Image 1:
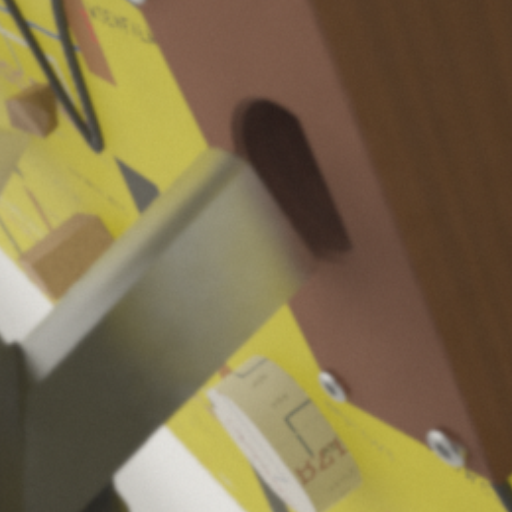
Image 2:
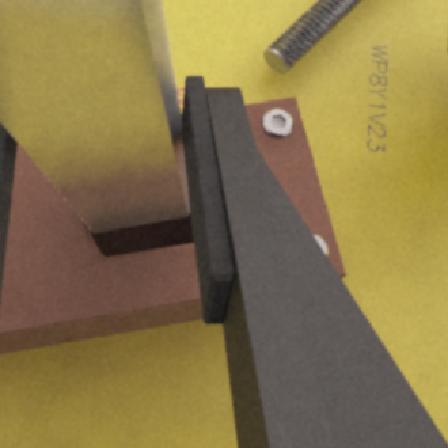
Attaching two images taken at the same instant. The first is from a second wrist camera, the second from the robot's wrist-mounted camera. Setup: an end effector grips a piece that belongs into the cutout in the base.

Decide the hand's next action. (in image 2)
Tilt the piece's back end 8 deg to the right and 4 deg further from the camera, pivoting on its tip. Move the piece 0.3 cm to the right and 0.3 cm nearer to the camera. Then slide it straight in.

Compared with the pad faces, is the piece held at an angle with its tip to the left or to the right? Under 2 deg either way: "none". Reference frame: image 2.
right

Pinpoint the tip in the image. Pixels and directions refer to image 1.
[262, 208]

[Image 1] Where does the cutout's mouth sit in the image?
[293, 184]

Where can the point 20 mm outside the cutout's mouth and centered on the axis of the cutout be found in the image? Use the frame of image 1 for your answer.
[165, 282]

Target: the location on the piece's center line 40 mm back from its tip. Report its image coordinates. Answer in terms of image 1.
[47, 430]

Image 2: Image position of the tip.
[135, 193]

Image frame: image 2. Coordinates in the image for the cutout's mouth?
[147, 215]

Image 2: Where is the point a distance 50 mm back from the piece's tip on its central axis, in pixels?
[89, 92]

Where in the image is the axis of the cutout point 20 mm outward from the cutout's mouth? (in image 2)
[153, 183]

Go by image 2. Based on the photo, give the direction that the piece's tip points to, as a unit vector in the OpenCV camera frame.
[0.13, 0.35, 0.93]

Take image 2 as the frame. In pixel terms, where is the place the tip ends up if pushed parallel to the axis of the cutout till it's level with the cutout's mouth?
[135, 198]

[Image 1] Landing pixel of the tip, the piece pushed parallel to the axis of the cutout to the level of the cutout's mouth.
[283, 192]
